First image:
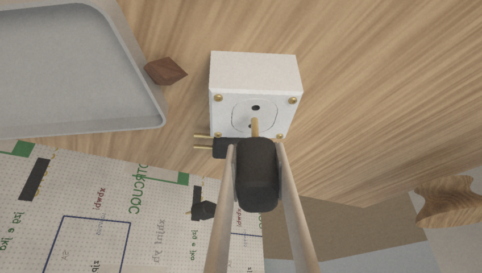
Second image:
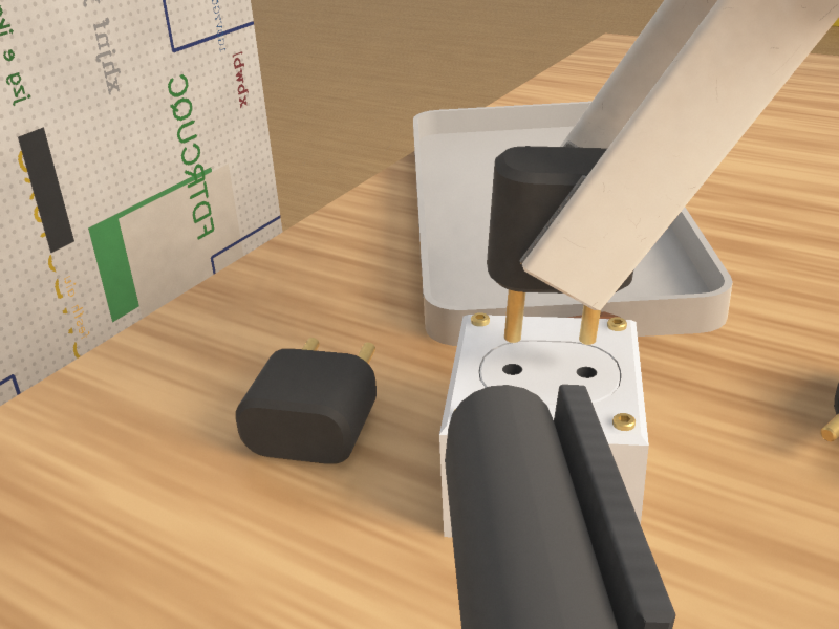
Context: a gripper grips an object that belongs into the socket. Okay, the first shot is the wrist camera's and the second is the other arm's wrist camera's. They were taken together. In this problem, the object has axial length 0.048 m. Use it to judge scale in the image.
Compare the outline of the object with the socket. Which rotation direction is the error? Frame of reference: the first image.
Counterclockwise

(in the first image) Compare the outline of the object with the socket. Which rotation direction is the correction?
Clockwise

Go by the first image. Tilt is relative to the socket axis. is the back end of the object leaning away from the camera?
no

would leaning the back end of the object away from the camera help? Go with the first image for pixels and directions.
yes
